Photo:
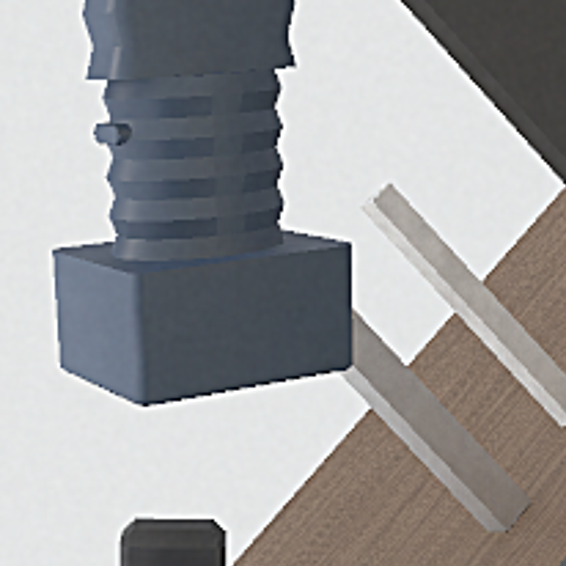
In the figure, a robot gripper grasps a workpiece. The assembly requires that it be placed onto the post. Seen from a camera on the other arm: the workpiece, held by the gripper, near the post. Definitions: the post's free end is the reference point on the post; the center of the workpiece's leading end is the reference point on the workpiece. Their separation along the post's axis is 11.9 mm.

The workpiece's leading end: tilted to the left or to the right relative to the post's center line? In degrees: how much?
2 deg right
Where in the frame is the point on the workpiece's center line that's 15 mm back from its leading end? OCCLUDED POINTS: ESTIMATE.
(195, 160)
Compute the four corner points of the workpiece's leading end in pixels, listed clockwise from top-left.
(55, 368), (256, 335), (358, 369), (140, 409)
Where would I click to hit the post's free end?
(173, 523)
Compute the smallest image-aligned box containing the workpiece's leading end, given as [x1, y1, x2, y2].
[55, 335, 358, 409]
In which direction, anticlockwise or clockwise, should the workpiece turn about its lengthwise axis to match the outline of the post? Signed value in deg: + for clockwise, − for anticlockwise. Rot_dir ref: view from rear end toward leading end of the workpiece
31
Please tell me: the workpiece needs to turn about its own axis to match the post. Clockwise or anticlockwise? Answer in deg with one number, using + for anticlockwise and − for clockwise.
-31
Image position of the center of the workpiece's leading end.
(203, 369)
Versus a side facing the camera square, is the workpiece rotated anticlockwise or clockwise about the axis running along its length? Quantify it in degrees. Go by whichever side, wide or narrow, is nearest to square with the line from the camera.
29 deg anticlockwise
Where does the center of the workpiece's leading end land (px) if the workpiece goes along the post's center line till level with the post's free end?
(203, 524)
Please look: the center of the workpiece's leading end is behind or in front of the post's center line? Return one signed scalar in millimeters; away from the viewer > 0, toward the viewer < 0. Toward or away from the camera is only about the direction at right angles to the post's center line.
-0.2
